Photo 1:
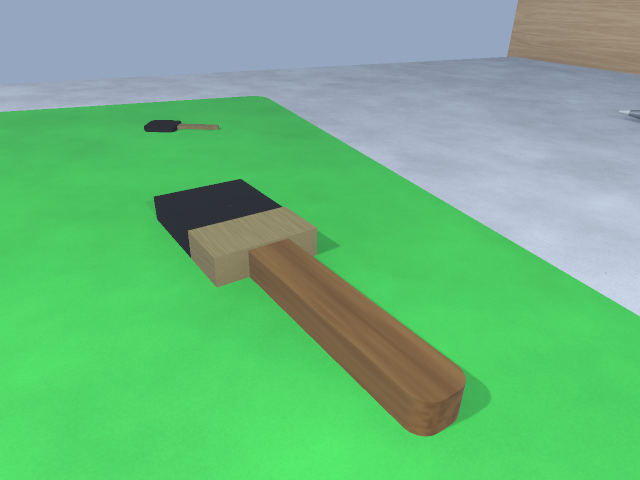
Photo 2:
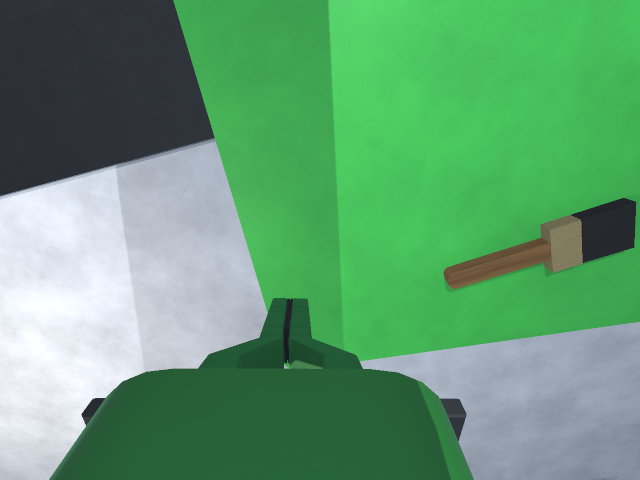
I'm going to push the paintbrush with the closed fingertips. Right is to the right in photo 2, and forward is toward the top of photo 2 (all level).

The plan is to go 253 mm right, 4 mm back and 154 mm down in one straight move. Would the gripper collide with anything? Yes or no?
Yes
